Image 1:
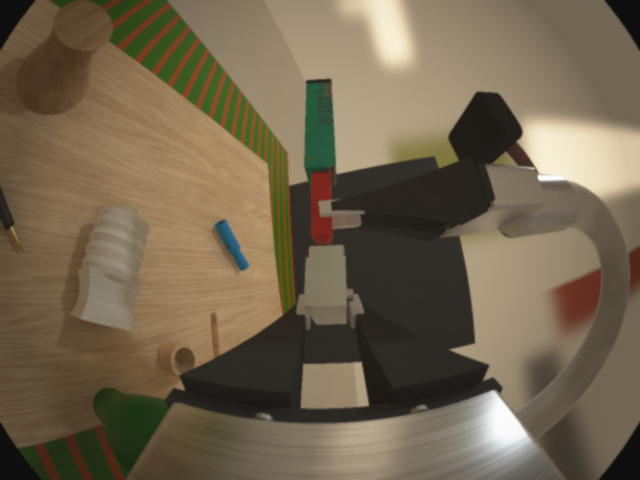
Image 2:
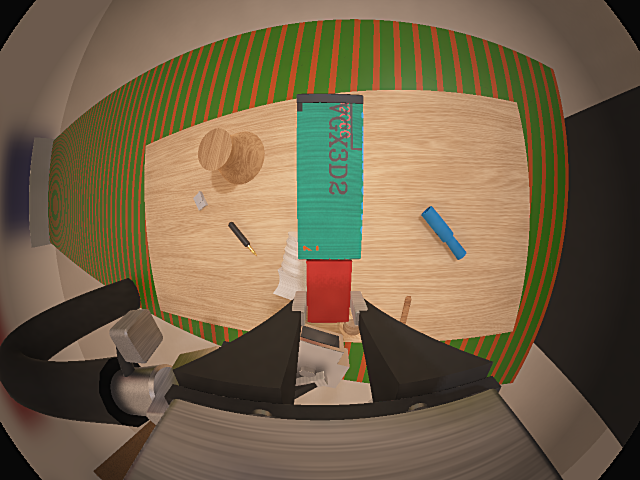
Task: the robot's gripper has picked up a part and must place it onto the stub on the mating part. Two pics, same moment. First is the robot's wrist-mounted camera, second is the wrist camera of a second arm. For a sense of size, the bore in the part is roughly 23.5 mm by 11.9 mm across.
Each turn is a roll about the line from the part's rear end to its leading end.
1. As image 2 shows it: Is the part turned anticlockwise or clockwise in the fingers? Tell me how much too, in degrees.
6° clockwise

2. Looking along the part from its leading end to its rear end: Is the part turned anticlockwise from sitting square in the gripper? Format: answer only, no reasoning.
no

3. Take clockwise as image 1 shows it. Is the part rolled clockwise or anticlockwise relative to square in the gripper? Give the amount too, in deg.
6° anticlockwise

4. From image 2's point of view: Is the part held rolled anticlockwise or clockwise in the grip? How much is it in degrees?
6° clockwise
